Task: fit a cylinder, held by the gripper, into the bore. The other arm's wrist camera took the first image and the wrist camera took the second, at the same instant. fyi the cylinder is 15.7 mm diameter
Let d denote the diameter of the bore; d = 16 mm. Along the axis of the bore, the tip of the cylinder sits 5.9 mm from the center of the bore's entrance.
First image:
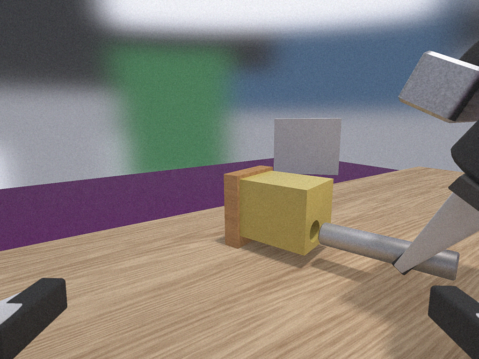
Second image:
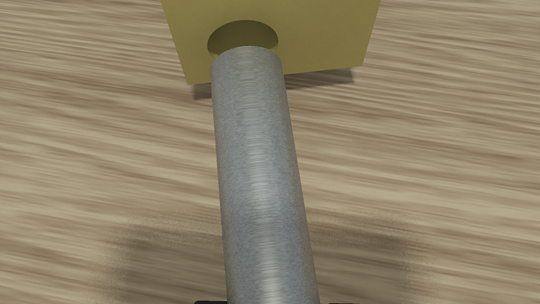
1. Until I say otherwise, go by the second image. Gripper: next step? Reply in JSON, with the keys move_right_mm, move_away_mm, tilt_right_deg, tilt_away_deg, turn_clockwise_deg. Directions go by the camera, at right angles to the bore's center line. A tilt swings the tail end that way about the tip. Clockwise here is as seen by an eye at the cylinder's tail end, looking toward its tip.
{"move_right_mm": 0.0, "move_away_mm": 0.0, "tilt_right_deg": 0, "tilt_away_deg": 0, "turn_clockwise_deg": 0}
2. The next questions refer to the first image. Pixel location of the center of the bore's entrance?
(314, 231)
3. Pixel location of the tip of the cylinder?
(322, 233)
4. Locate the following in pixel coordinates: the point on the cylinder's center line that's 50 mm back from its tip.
(402, 253)
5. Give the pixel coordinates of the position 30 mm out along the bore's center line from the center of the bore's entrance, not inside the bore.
(357, 242)
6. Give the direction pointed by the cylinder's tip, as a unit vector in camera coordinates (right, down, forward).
[-0.78, -0.13, 0.61]
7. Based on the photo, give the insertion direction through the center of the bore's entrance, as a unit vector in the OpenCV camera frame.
[-0.78, -0.13, 0.61]
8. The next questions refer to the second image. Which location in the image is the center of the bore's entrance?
(243, 45)
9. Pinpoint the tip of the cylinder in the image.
(245, 66)
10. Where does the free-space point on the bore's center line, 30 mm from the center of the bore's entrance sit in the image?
(257, 167)
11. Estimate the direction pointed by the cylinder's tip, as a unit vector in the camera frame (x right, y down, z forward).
[-0.12, -0.90, 0.43]
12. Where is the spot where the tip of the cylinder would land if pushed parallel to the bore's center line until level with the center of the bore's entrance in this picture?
(243, 44)
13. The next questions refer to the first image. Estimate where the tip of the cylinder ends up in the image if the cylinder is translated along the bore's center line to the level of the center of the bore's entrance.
(314, 231)
